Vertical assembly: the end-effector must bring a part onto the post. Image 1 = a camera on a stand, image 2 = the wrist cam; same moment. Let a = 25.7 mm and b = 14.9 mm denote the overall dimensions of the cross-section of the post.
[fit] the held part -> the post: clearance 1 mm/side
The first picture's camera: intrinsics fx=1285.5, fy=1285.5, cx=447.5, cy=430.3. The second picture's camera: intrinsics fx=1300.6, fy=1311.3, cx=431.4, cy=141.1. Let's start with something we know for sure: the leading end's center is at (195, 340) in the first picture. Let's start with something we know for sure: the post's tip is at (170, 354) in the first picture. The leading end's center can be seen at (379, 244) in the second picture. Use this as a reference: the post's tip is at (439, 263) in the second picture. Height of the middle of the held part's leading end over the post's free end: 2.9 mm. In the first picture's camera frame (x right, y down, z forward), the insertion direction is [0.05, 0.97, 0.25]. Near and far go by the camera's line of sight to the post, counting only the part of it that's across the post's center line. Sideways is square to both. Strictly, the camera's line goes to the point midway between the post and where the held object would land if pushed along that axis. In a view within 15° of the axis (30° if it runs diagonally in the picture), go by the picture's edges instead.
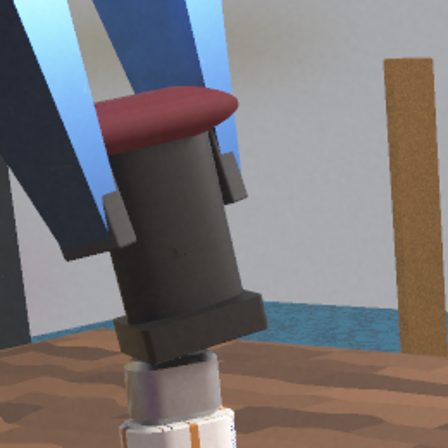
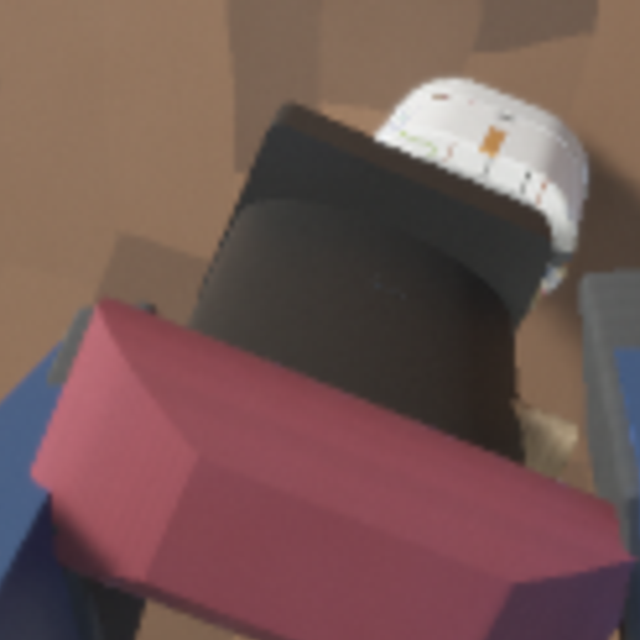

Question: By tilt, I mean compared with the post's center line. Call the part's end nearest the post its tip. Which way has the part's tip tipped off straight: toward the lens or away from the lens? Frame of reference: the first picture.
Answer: Away from the lens, by 4°.

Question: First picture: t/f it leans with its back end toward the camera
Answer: true

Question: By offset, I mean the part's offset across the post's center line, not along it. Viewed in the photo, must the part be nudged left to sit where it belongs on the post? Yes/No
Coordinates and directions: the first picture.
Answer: Yes

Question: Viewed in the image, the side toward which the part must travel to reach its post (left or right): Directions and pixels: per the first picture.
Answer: Left

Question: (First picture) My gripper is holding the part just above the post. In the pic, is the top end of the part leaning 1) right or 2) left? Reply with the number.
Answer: 2

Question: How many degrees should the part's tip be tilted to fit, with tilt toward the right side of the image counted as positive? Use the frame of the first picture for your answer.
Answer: -8°

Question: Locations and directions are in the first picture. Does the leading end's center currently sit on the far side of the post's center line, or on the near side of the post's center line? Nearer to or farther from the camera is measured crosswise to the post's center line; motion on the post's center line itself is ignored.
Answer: Far side

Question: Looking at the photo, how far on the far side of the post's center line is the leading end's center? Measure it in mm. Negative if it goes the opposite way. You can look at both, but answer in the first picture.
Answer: 2.6

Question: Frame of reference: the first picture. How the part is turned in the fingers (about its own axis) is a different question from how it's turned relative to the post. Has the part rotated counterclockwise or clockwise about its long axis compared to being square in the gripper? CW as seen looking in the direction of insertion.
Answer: Clockwise

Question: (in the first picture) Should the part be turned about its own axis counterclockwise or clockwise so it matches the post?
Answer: Counterclockwise

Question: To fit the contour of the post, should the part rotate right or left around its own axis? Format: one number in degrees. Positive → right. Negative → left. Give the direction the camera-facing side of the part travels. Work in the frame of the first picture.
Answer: 4

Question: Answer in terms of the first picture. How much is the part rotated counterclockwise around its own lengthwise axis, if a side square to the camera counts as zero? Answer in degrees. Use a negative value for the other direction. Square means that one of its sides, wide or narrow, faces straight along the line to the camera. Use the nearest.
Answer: 20
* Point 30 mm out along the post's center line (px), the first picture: (158, 242)
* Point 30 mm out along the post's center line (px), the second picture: (392, 365)
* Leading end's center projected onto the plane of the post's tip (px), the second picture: (384, 236)
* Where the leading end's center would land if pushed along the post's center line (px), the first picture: (196, 350)
